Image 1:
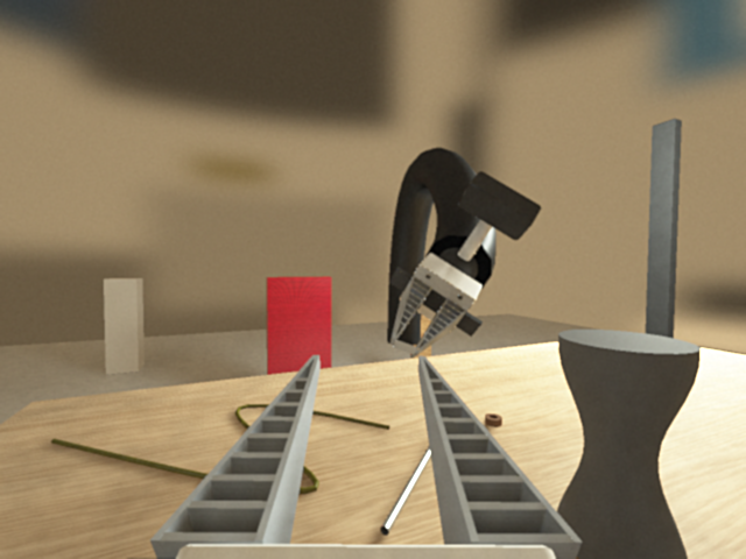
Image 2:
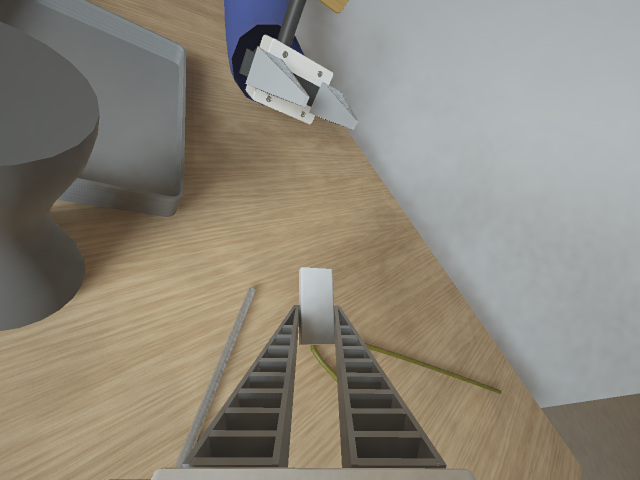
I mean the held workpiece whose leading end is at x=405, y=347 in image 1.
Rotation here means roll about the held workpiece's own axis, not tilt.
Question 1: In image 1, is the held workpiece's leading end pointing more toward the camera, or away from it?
toward
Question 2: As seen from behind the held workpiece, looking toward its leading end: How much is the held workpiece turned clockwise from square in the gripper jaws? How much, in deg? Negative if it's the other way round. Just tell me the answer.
15
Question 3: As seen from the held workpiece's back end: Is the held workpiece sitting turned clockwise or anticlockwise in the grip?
clockwise
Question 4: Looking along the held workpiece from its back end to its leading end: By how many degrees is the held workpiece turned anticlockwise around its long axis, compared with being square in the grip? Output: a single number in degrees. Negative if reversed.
-15
